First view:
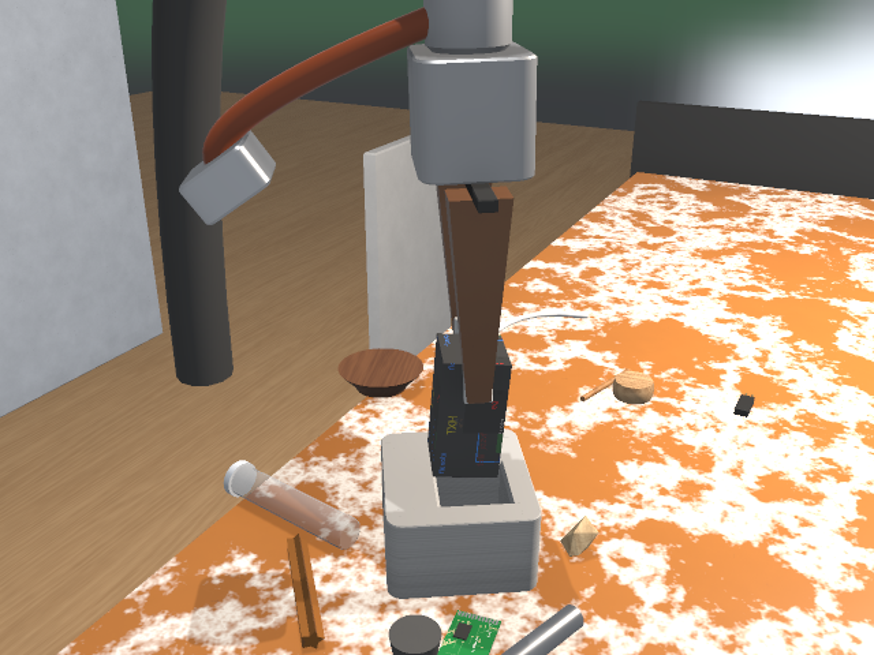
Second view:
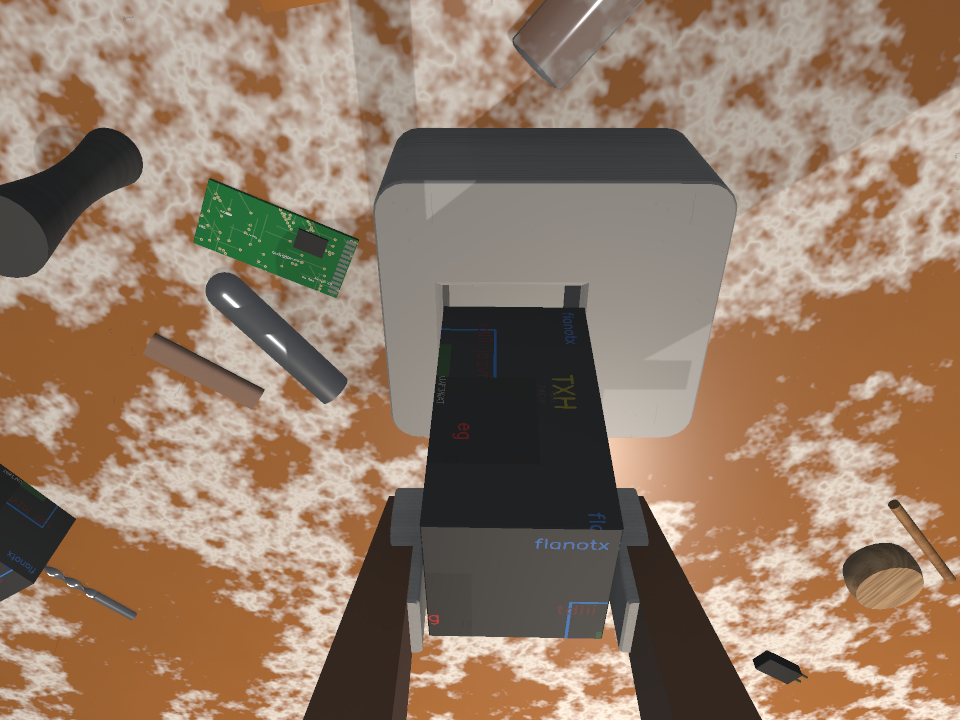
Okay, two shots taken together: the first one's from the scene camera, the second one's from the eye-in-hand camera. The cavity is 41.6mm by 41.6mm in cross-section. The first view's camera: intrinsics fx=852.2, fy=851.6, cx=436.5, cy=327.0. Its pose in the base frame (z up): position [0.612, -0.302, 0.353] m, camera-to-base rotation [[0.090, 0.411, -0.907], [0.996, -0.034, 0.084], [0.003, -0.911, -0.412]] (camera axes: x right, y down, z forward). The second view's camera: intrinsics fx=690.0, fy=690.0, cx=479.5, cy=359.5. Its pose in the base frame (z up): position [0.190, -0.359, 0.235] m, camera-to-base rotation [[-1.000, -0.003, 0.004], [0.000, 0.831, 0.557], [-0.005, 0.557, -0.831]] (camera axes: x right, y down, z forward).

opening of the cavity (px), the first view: [471, 482]
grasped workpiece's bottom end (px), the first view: [461, 459]
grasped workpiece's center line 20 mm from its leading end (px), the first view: [464, 430]
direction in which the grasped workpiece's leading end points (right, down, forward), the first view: [-0.08, 0.90, 0.42]
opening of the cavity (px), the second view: [510, 347]
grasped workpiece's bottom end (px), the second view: [512, 361]
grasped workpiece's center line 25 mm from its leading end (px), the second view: [513, 421]
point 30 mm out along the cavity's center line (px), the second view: [513, 405]
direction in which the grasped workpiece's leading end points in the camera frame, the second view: [0.02, -0.62, 0.79]
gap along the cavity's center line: 17.4 mm
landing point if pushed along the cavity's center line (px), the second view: [510, 330]
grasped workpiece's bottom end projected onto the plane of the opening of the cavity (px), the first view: [461, 483]
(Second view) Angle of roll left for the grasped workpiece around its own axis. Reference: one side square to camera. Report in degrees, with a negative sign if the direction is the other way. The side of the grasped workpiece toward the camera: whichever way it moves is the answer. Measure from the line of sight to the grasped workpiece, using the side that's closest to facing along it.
-2.8
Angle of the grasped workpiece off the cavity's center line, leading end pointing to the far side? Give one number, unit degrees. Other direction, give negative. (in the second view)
-4.1
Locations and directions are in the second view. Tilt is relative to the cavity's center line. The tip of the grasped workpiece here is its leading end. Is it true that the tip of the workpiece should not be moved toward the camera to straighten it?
Yes
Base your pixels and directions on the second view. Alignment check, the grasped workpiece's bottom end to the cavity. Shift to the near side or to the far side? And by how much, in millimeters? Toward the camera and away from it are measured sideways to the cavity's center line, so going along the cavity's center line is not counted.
far side, 6.3 mm
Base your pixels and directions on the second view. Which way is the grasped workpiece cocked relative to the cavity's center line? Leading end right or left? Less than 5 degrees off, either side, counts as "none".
none
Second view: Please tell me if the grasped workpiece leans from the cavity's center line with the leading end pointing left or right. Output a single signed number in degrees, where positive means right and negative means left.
1.2
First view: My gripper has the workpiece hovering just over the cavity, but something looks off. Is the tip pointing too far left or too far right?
Too far left.
